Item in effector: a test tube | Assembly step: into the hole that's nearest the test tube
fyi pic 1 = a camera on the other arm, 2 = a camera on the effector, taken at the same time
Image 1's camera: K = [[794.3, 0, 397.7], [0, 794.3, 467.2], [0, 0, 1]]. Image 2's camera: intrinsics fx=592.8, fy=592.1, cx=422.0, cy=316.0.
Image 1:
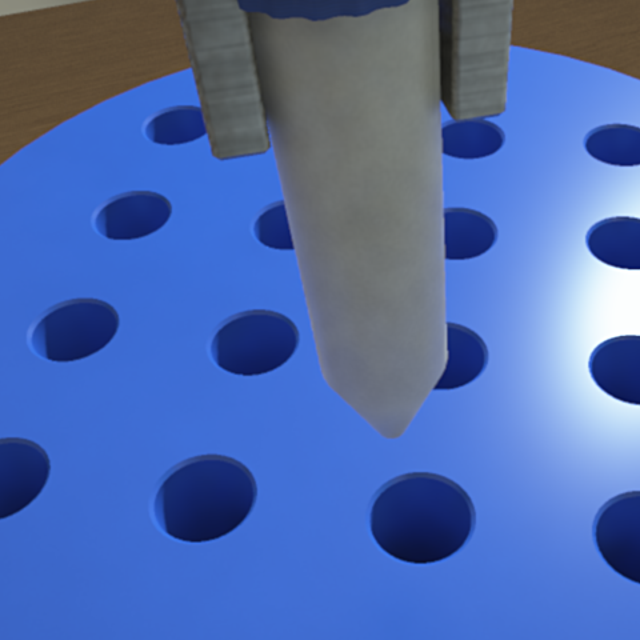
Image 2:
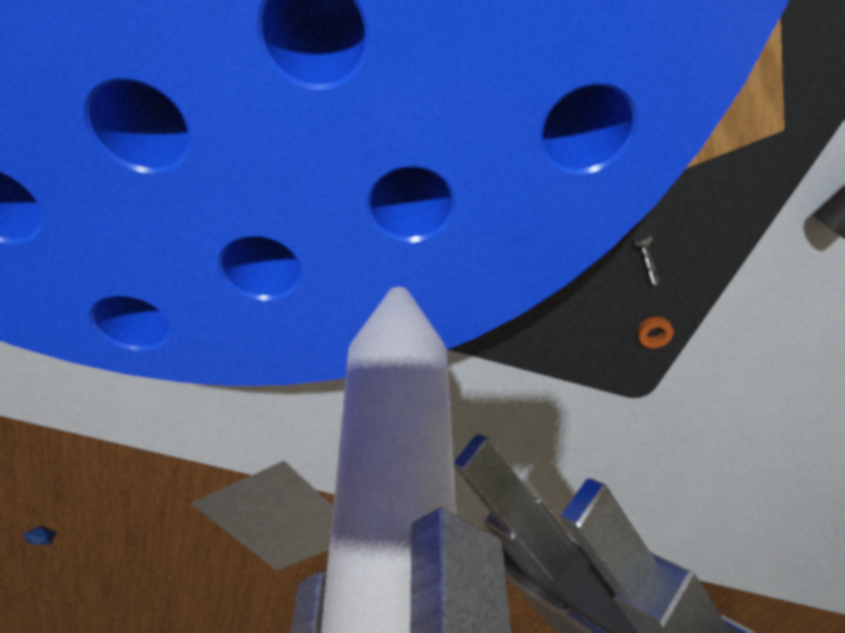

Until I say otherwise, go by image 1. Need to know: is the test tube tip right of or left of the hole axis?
left
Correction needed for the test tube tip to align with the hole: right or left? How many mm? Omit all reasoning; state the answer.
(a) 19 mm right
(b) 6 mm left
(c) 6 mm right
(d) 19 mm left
c
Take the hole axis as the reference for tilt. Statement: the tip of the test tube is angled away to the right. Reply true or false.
true
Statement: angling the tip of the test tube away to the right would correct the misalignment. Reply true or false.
false
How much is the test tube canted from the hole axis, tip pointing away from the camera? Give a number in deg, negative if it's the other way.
0.6
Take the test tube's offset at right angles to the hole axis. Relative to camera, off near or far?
Near
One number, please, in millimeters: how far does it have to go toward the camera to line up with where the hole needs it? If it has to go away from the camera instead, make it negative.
-1 mm
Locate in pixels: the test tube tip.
(391, 427)
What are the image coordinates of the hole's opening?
(420, 516)
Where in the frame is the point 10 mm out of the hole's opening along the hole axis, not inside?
(420, 493)
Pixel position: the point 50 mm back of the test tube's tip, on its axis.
(367, 221)
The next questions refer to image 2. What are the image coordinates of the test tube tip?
(398, 295)
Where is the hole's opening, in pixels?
(411, 205)
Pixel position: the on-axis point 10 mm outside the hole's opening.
(412, 225)
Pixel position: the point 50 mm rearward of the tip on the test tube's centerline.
(395, 469)
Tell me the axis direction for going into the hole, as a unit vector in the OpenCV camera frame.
[-0.04, -0.69, 0.72]
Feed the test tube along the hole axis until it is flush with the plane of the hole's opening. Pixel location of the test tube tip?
(397, 216)
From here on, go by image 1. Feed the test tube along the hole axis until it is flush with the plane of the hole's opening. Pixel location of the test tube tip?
(396, 520)
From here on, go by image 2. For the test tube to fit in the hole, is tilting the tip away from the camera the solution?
Yes
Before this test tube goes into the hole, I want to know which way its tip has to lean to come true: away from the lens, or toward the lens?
Away from the lens
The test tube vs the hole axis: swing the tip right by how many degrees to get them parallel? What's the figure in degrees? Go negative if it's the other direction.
-1.7
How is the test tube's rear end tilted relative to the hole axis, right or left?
left
